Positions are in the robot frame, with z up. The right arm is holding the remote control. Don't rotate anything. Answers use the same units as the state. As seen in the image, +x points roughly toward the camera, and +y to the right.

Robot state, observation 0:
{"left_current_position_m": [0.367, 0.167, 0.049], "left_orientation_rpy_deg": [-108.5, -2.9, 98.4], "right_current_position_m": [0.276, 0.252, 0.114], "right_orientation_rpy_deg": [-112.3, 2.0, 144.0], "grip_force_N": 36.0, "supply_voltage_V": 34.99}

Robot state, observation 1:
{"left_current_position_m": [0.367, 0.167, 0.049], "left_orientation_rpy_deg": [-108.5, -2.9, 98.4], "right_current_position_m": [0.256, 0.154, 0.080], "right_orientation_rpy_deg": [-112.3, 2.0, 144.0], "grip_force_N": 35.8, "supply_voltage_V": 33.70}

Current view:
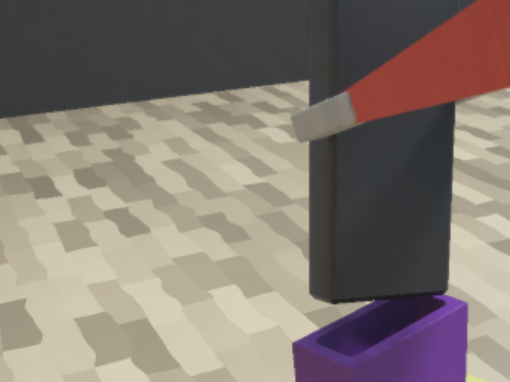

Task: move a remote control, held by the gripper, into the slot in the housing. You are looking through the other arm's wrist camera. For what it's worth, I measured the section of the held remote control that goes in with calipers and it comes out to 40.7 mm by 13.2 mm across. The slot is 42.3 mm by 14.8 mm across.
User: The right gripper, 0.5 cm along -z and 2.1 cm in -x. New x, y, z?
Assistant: [0.235, 0.154, 0.075]
